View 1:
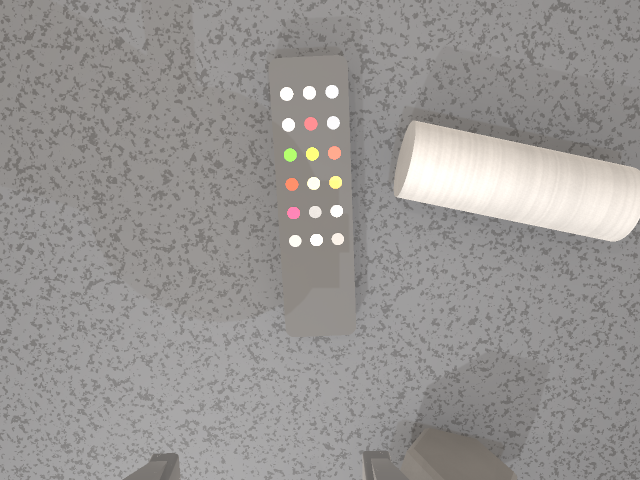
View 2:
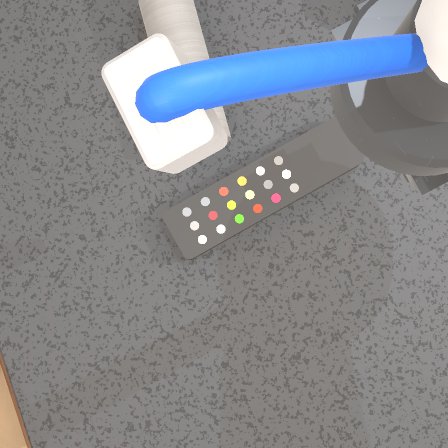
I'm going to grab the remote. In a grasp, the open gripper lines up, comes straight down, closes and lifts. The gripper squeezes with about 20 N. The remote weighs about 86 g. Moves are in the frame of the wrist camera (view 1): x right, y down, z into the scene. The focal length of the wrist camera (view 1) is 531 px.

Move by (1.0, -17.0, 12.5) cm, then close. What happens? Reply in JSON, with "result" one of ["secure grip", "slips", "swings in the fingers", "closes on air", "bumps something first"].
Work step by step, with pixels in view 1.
Open fingertips: (259, 62) and (362, 61)
Their height above the table: 0.5 cm
Way in: clear.
The fingers overlap it by 1.2 cm from their tips.
Width at the pads: 4.1 cm
Once gripped, the pads press on it head-on.
Weight: about 86 g
Center of mass: (315, 202), 7.5 cm horizontally from the middle of where it's gripped
The pads can hold that.
Answer: {"result": "secure grip"}

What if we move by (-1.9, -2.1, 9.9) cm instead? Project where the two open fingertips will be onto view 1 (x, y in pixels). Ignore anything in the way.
(194, 346) and (307, 345)

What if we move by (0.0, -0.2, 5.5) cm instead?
(215, 415) and (351, 414)

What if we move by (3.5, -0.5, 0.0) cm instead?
(293, 463) and (474, 461)

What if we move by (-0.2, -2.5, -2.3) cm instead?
(150, 425) and (360, 422)
